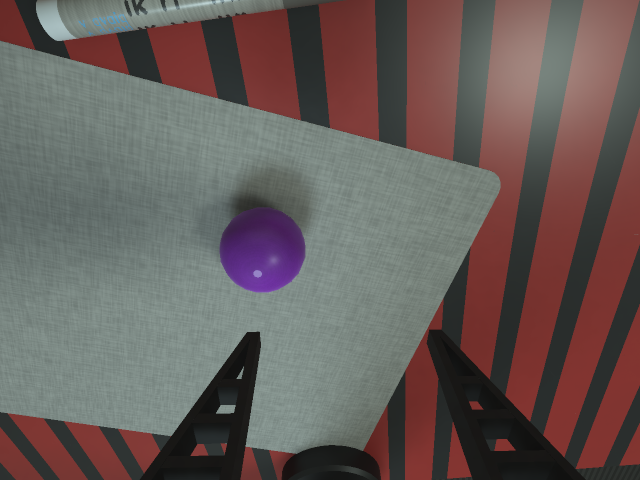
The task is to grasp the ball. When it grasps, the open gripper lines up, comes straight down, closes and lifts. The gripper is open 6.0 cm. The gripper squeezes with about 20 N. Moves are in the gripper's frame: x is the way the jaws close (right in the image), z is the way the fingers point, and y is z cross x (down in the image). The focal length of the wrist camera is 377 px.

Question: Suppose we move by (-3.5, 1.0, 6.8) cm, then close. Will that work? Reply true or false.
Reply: true
